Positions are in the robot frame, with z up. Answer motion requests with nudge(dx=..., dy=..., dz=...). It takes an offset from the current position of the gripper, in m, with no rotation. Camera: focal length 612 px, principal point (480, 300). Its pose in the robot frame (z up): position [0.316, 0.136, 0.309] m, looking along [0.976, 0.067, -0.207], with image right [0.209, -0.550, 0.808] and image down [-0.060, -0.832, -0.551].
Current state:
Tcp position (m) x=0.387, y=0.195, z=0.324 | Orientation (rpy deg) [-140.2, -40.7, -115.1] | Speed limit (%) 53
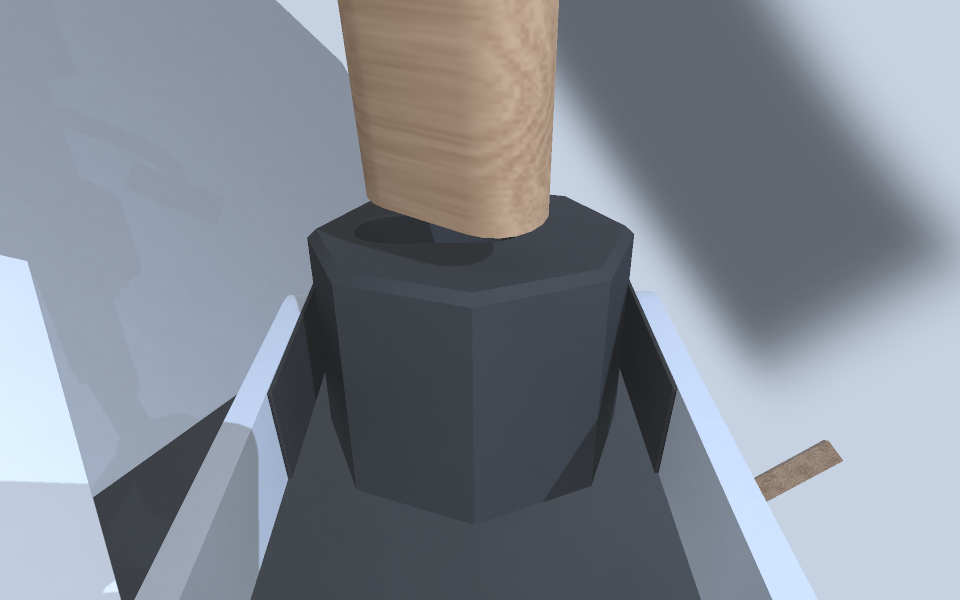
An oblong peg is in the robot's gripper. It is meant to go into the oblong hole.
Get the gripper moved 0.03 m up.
nudge(dx=0.000, dy=0.000, dz=0.030)
